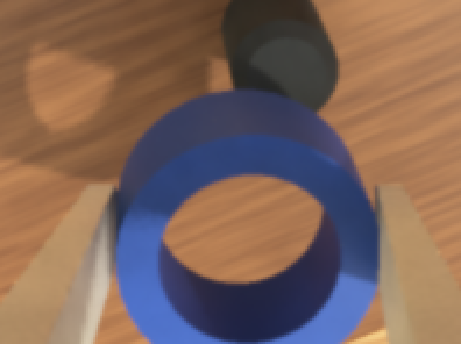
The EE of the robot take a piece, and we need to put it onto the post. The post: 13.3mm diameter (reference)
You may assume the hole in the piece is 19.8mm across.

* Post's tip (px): [286, 76]
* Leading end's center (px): [239, 205]
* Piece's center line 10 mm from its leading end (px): [245, 237]
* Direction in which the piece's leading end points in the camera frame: [-0.11, -0.36, 0.93]

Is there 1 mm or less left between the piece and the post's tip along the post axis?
No
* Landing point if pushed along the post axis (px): [233, 175]

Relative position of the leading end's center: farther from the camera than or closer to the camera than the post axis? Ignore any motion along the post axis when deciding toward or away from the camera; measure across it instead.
Farther

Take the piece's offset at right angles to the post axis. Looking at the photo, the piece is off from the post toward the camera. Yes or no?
No
